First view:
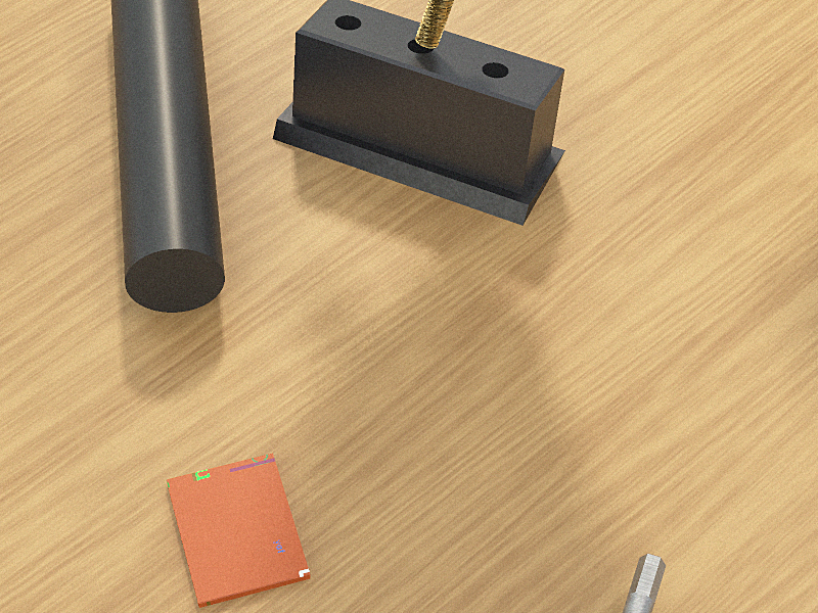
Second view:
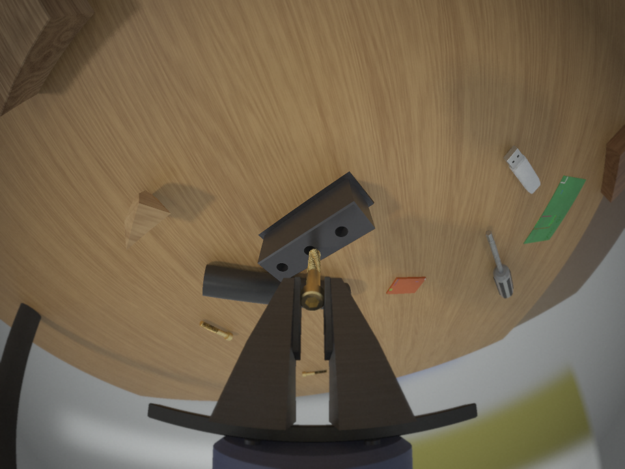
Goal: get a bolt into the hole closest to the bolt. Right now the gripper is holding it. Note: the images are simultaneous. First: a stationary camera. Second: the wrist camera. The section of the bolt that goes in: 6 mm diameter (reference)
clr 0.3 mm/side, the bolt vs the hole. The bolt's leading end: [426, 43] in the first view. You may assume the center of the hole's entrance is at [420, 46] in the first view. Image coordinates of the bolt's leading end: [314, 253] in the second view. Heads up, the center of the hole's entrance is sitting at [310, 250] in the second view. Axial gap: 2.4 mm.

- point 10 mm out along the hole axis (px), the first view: [424, 11]
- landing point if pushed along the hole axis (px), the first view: [425, 51]
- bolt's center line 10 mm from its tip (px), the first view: [439, 6]

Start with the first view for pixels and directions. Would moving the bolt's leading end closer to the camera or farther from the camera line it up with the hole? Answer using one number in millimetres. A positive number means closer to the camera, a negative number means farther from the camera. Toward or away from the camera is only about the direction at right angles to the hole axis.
-2.1

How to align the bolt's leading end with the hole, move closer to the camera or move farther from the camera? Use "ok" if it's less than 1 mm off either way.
farther
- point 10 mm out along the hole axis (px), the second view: [309, 263]

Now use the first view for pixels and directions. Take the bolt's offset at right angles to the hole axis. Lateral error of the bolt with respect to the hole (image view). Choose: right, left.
Right

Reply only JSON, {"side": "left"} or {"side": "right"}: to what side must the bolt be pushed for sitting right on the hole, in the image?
{"side": "left"}
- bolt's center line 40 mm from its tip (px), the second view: [312, 299]

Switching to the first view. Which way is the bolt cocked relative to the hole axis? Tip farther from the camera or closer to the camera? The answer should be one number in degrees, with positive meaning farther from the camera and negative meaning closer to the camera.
-9

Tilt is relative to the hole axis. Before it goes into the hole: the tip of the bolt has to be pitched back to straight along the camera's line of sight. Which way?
Away from the lens
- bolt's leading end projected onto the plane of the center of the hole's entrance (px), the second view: [314, 250]

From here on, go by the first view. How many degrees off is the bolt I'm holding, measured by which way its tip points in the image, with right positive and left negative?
-13°

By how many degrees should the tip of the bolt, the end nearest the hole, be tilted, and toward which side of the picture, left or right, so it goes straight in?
13° to the right
